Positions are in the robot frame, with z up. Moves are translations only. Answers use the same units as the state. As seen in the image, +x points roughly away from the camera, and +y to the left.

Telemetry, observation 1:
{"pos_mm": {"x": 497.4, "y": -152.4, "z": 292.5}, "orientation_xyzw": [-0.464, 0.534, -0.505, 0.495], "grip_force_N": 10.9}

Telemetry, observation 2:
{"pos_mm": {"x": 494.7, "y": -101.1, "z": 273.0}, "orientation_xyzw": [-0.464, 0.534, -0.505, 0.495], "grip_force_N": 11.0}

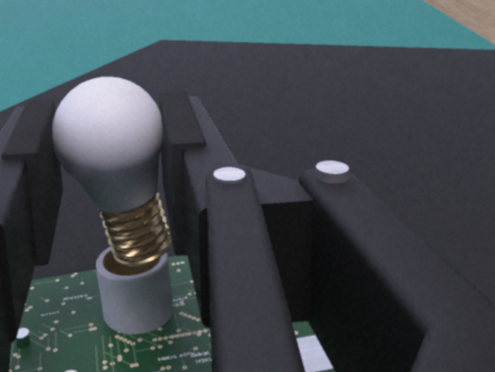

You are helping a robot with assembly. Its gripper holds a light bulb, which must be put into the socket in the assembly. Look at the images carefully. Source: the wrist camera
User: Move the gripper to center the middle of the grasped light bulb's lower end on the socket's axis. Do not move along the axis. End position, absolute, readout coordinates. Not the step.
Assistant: {"x": 505.8, "y": -98.7, "z": 273.0}
